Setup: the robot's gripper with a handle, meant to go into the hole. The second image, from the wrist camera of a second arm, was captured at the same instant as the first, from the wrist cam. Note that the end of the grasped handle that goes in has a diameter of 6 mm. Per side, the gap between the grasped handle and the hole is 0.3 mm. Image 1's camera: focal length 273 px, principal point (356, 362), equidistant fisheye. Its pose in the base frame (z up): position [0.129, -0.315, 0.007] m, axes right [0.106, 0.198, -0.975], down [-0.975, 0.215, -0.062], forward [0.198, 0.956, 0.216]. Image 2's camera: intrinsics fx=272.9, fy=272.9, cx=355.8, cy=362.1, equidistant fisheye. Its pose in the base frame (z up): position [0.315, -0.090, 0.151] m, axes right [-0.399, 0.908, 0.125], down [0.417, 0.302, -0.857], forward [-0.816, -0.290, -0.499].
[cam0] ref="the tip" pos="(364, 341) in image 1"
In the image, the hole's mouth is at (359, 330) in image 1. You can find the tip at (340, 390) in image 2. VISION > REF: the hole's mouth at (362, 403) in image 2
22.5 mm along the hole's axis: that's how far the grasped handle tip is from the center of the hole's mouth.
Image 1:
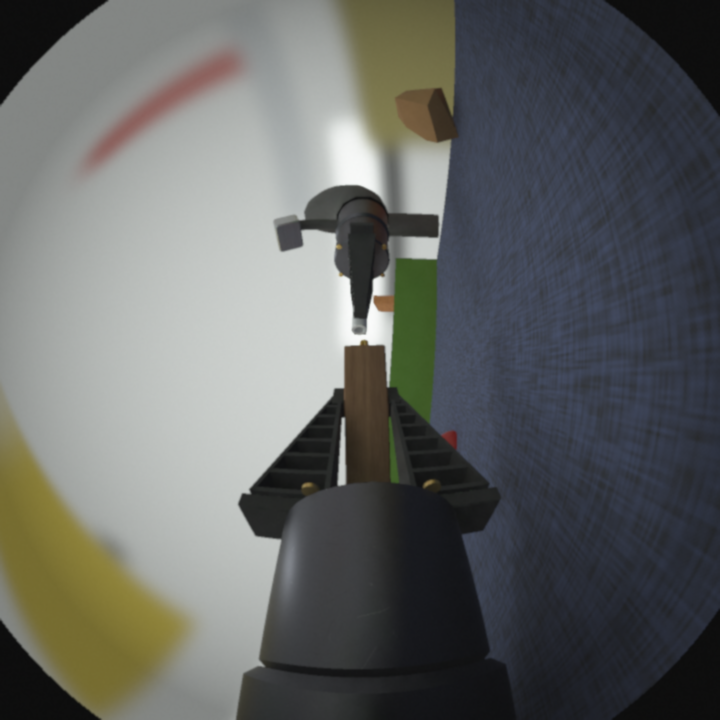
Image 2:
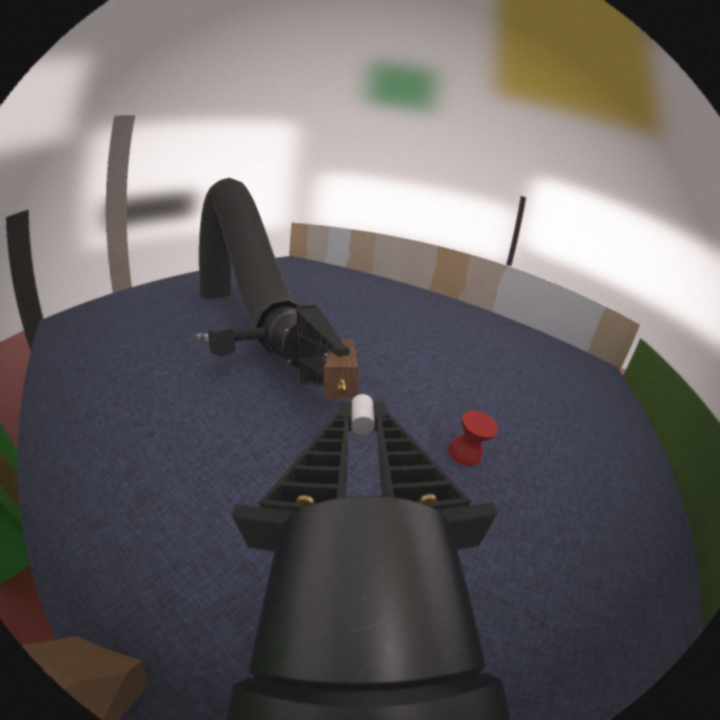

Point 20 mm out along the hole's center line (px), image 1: (358, 351)
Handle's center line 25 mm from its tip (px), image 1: (365, 373)
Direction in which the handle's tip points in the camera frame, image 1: [-0.01, -0.80, 0.60]
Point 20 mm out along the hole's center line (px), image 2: (361, 387)
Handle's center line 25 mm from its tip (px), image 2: (341, 376)
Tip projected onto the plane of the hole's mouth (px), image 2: (338, 408)
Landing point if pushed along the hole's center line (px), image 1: (364, 317)

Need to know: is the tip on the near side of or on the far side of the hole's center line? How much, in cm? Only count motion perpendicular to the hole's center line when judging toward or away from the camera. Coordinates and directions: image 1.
1.41 cm to the near side

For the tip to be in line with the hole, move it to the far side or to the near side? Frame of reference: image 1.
Far side

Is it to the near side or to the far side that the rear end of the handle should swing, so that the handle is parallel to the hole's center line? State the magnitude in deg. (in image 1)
2° to the far side

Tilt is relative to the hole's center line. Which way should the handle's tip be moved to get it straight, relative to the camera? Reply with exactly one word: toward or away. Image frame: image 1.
toward

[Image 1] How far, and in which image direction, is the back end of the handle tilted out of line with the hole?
2° to the right
